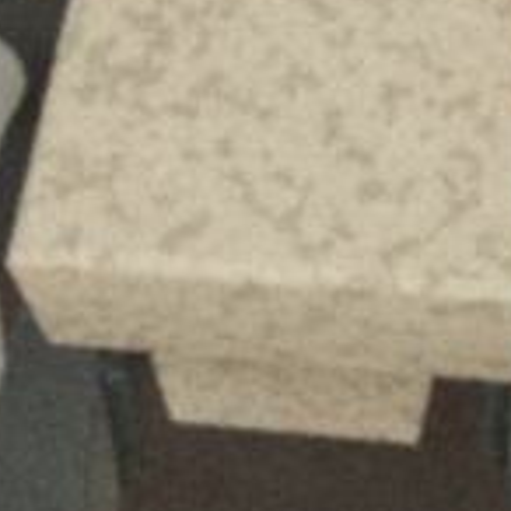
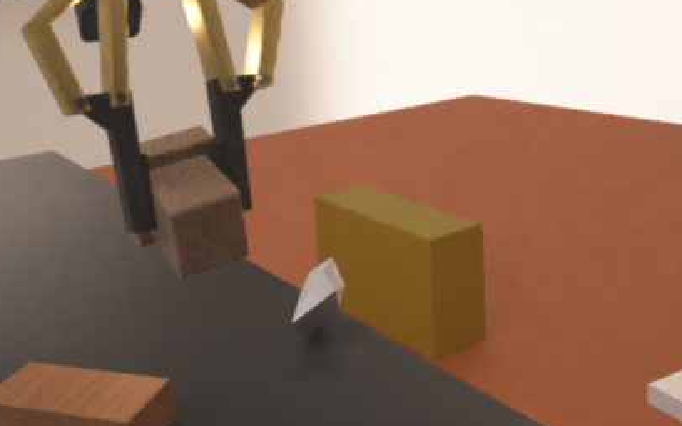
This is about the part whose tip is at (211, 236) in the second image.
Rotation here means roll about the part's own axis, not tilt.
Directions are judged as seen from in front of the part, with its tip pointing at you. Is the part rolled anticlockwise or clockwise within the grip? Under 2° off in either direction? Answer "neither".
anticlockwise

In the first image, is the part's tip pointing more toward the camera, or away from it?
away
